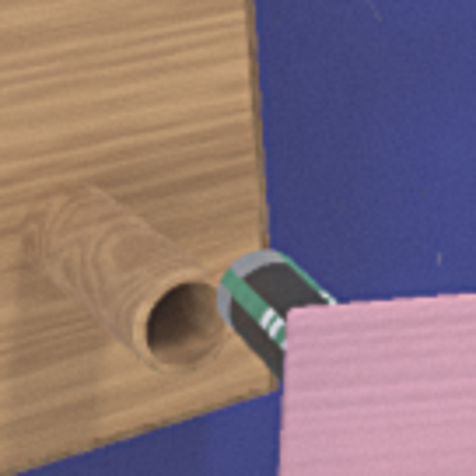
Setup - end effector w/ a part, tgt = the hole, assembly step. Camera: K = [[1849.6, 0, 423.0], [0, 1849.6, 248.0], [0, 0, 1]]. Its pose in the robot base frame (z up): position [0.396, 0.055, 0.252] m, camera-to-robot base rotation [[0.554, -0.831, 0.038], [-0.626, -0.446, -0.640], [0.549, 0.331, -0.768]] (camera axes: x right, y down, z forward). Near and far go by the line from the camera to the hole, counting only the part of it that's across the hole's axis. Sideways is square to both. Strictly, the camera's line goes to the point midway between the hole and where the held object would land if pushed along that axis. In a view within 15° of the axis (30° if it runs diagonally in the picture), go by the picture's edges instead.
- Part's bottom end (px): (257, 290)
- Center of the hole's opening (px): (186, 324)
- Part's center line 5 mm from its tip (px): (273, 306)
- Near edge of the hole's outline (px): (156, 301)
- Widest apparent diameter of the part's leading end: 86 px
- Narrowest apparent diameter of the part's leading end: 73 px
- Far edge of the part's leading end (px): (286, 313)
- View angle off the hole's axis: 35 degrees
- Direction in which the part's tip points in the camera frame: [-0.43, -0.34, 0.83]
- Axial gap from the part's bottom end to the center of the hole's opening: 7.3 mm
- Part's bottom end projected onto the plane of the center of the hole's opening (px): (228, 269)
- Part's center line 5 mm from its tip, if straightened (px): (278, 305)
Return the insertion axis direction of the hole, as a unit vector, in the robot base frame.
[0.00, 0.00, -1.00]
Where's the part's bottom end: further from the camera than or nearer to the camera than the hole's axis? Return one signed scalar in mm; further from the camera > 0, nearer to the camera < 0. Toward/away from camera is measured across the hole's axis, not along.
0.0
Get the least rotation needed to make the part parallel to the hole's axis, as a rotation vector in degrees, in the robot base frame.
[6, 4, 0]
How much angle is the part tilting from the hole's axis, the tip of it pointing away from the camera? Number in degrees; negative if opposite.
6
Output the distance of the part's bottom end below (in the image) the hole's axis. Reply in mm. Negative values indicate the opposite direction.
-8.2
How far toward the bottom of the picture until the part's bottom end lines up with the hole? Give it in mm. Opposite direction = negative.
8.2
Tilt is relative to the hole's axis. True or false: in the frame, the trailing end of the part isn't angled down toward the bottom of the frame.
False
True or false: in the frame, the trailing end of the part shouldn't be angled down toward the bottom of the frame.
True
